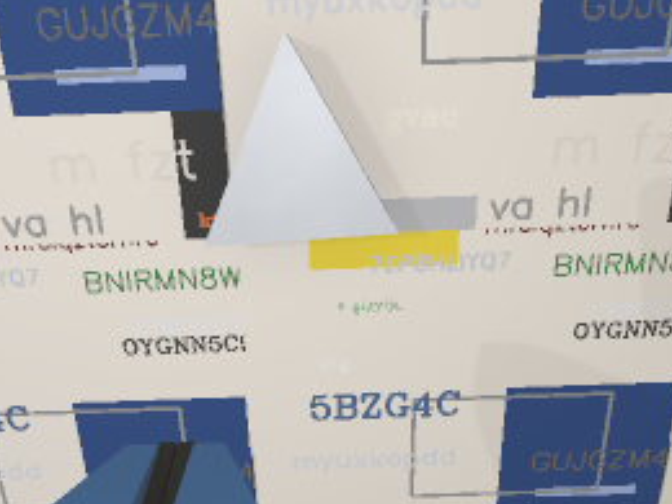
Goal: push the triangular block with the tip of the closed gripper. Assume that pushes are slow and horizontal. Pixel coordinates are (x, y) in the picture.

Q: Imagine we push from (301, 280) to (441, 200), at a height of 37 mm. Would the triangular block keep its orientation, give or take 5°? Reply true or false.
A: false
